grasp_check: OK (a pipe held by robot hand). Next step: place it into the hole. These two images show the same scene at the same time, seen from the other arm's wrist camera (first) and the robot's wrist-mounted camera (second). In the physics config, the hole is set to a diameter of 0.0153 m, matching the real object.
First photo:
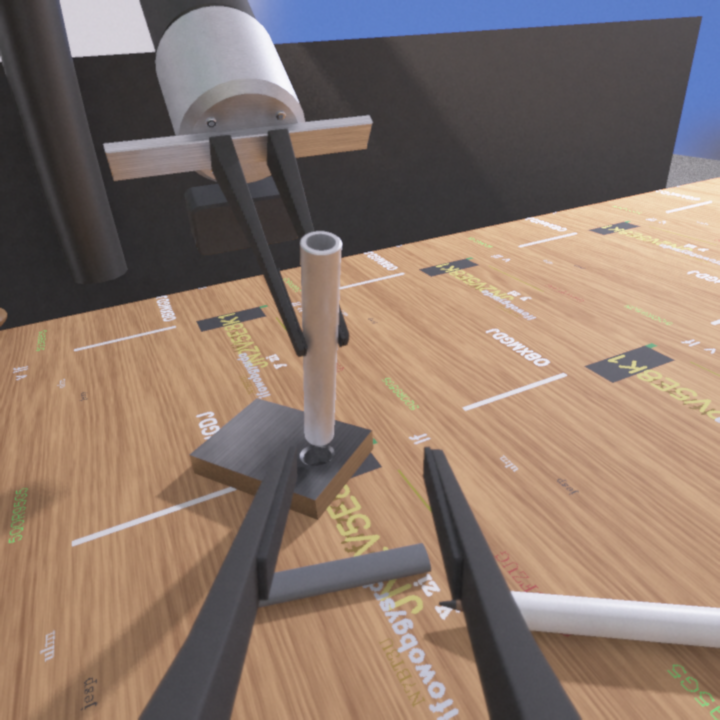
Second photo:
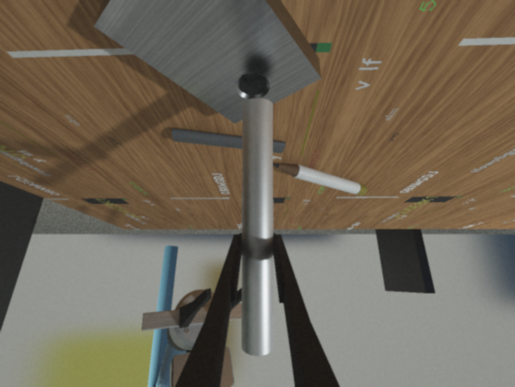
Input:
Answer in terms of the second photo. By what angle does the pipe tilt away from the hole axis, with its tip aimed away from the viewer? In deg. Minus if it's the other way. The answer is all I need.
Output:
-17.1

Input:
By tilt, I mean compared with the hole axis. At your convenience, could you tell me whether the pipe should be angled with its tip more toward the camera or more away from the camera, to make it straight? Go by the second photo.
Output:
Away

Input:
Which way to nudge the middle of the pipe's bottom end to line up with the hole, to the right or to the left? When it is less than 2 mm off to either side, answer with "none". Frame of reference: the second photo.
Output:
Left

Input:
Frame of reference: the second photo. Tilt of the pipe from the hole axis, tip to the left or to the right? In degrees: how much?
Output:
0.7 degrees left

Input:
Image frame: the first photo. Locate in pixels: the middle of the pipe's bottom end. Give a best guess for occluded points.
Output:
(319, 433)

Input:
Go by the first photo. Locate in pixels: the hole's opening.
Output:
(317, 454)

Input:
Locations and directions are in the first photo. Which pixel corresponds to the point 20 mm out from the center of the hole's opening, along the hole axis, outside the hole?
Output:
(313, 423)

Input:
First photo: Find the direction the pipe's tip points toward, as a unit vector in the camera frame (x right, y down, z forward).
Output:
[-0.06, 0.70, 0.71]

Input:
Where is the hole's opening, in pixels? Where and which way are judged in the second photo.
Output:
(252, 86)

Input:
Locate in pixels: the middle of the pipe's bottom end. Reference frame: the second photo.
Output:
(257, 104)

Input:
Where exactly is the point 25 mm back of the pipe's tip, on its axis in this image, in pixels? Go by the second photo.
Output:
(257, 154)

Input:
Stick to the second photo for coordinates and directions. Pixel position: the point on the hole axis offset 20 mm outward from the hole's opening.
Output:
(251, 119)

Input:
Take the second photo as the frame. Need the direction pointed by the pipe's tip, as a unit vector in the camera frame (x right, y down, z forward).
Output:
[0.00, -1.00, 0.06]

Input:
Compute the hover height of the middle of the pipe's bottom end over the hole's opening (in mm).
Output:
12.0

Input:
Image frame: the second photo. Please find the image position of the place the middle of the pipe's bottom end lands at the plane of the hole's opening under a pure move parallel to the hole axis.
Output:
(257, 85)

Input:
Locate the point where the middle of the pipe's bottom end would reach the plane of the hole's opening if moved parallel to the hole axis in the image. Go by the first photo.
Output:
(321, 451)

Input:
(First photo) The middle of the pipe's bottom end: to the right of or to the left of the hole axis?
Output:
Right

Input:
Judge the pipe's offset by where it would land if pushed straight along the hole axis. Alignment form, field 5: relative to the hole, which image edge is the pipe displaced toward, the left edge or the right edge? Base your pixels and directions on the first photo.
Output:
Right edge

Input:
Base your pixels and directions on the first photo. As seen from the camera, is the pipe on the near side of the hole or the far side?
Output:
far

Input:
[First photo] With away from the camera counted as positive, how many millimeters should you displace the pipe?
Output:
-1.5 mm
